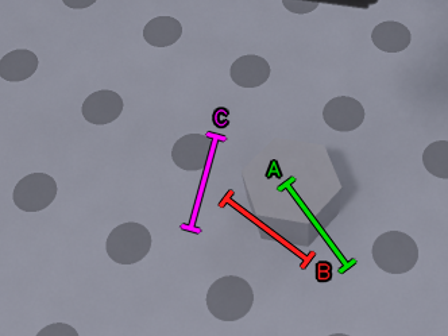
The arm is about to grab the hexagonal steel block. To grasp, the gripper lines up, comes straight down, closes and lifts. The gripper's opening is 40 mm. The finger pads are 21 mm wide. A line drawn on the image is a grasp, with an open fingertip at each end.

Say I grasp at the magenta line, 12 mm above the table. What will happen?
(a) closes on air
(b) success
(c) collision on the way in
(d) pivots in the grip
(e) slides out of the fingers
a
